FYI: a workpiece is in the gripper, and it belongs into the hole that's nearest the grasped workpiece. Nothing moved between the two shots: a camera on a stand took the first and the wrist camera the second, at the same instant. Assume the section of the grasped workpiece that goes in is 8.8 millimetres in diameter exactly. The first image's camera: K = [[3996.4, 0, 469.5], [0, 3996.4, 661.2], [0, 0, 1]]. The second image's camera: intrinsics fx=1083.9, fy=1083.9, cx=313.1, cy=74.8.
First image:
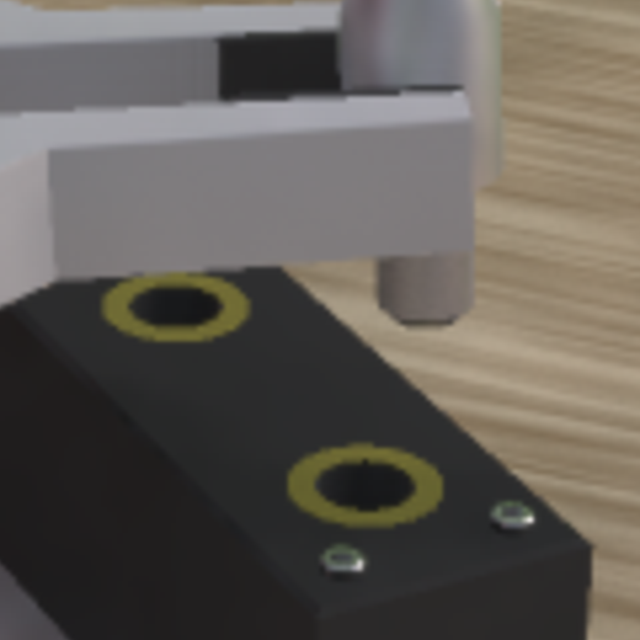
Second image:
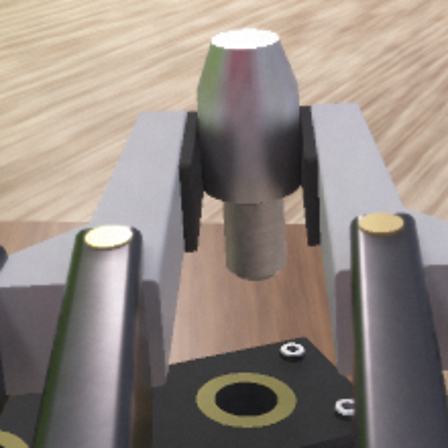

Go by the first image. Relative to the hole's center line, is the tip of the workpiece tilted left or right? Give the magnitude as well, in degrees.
right, 3°
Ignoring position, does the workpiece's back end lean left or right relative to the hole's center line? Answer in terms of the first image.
left
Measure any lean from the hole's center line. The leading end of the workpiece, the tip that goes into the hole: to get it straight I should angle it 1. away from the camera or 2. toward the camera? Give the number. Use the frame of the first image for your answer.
1
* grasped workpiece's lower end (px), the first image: (426, 315)
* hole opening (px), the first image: (365, 485)
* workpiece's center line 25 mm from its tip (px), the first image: (420, 51)
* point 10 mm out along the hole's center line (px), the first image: (368, 391)
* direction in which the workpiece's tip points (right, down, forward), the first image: [0.02, 0.88, 0.47]
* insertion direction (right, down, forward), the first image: [-0.04, 0.84, 0.54]
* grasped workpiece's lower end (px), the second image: (256, 270)
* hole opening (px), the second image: (246, 399)
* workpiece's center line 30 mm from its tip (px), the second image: (247, 76)
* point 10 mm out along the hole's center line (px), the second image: (249, 337)
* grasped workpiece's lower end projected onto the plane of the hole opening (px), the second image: (251, 381)
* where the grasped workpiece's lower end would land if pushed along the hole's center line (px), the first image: (419, 489)
